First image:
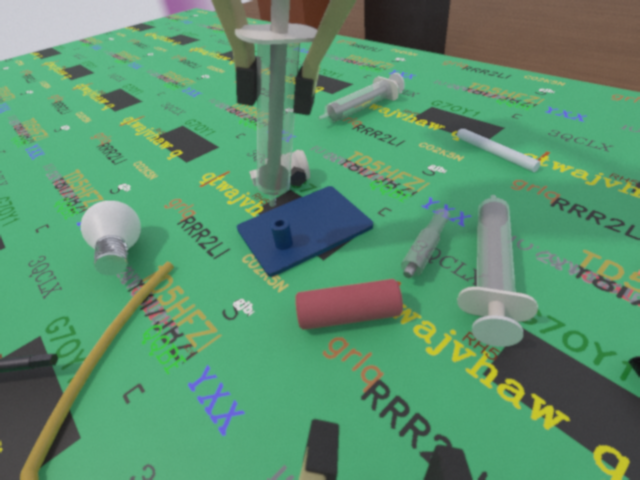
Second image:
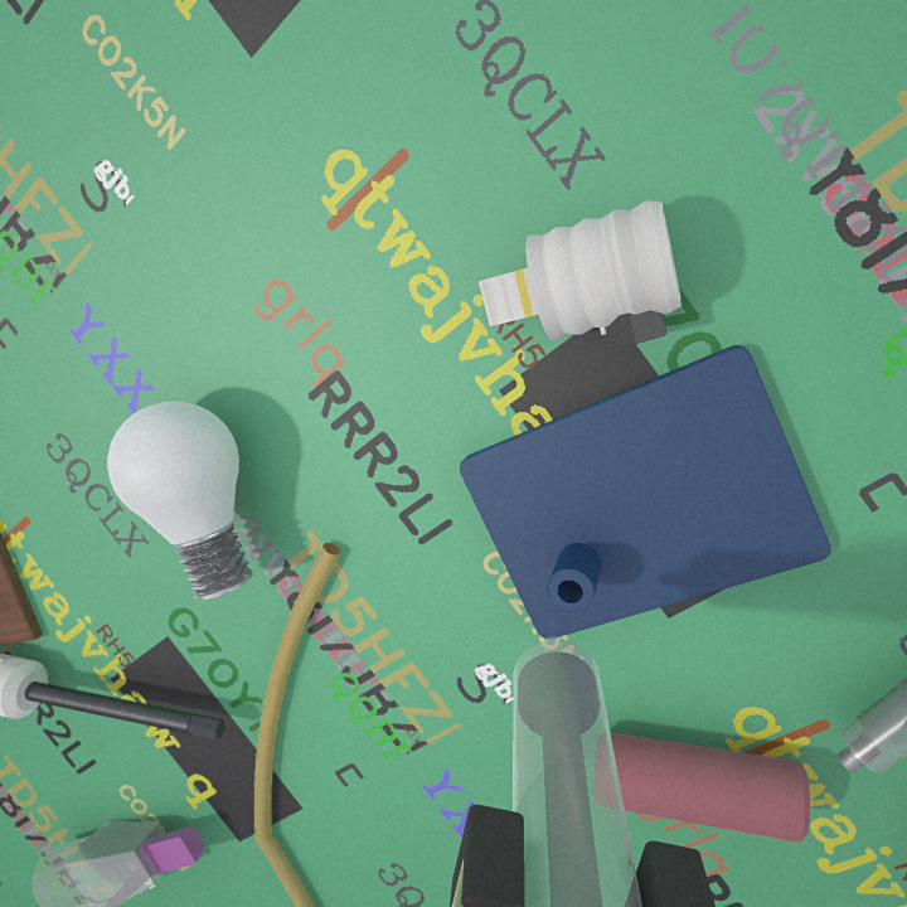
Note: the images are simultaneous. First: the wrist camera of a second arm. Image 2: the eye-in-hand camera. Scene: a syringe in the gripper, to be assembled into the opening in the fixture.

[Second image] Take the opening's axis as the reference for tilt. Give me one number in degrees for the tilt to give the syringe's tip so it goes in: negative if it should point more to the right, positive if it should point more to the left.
-12.3°
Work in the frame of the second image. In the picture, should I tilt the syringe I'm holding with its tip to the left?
No
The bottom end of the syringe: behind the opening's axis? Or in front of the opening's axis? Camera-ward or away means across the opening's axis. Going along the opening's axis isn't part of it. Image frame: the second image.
Behind
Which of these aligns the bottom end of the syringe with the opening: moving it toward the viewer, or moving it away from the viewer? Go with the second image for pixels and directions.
Toward
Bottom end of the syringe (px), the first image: [272, 204]
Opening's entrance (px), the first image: [279, 223]
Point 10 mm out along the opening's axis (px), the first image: [276, 209]
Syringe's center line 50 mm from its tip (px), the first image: [275, 116]
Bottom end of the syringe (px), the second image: [553, 642]
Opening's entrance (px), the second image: [570, 591]
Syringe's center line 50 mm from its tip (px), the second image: [569, 830]
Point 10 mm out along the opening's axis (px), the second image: [563, 612]
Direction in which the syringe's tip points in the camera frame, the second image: [0.08, -0.30, 0.95]
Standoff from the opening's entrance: 16.6 mm
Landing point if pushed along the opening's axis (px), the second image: [565, 606]
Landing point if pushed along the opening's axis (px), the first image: [277, 227]
